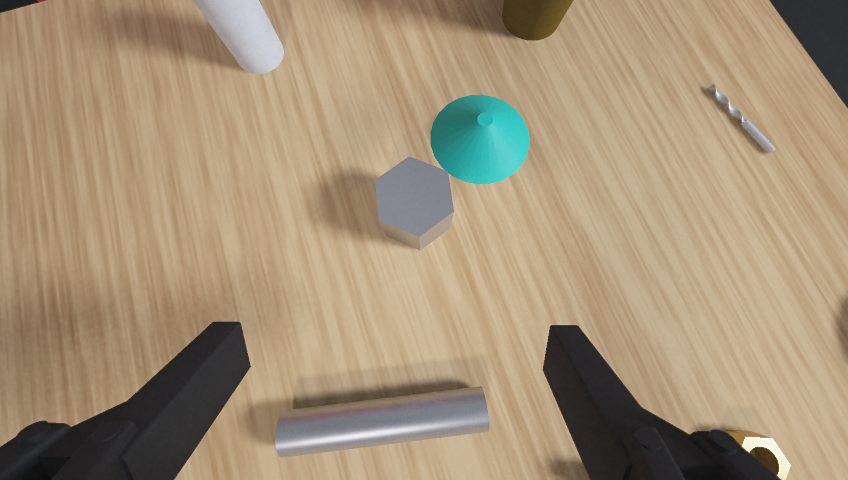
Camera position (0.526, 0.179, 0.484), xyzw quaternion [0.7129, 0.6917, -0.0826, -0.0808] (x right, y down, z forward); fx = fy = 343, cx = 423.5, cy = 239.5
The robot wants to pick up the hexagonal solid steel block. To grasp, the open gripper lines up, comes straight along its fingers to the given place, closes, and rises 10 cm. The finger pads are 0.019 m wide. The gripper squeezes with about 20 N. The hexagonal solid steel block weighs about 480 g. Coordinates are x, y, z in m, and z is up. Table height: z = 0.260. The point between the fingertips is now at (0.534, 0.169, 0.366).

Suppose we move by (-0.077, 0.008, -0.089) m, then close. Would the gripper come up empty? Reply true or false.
false

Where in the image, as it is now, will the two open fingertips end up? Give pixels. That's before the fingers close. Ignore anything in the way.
(340, 209) and (496, 210)

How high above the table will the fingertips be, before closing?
0.017 m
